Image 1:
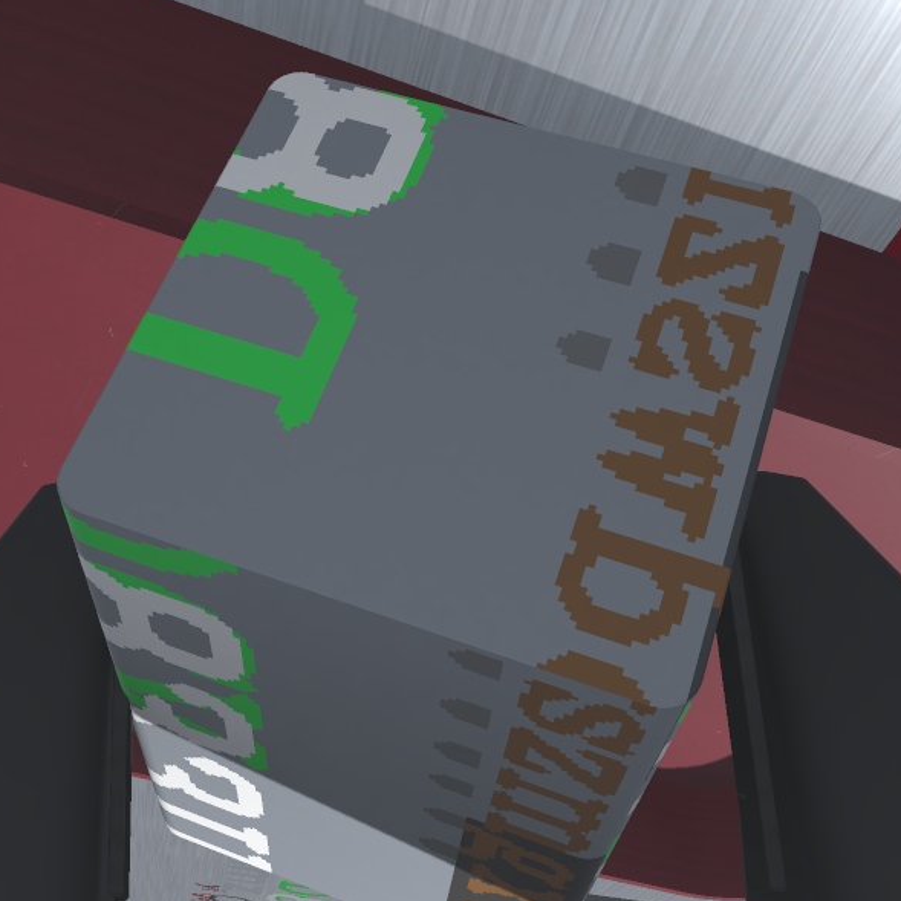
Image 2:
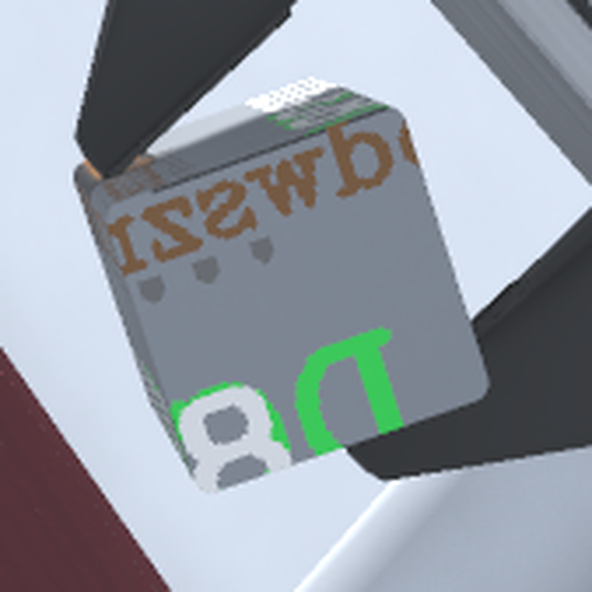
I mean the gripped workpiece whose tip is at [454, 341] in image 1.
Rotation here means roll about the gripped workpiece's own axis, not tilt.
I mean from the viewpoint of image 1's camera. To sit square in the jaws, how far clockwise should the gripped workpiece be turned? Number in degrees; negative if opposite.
-23

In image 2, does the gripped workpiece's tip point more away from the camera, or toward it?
Toward

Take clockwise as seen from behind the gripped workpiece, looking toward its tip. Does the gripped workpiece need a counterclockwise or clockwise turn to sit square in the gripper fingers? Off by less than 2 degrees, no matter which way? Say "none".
Clockwise

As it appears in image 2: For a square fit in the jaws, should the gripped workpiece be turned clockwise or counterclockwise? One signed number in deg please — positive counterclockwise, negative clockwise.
23

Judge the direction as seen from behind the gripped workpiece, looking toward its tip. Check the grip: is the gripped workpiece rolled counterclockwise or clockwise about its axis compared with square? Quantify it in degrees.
Counterclockwise, 23 degrees
